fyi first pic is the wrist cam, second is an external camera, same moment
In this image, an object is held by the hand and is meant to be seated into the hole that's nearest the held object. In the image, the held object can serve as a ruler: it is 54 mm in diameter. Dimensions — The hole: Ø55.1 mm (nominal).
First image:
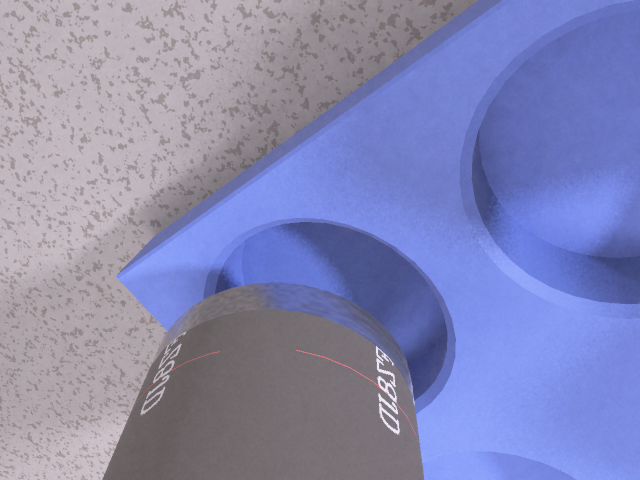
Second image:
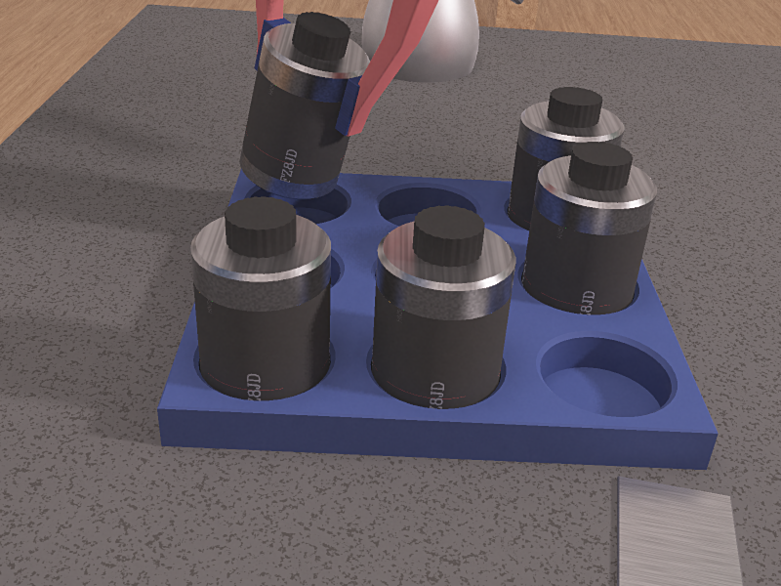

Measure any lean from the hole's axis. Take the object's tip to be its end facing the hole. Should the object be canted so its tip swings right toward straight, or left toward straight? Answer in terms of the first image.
Right
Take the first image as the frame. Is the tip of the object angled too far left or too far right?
Too far left
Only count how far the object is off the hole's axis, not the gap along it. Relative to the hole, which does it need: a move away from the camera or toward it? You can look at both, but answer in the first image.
toward
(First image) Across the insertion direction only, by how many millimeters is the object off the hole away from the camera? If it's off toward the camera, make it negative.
+4 mm
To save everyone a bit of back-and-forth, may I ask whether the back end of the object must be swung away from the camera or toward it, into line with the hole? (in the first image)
Away
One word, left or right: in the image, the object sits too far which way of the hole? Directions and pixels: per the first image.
left
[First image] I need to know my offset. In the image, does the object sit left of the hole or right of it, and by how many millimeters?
Left of it, 3 mm
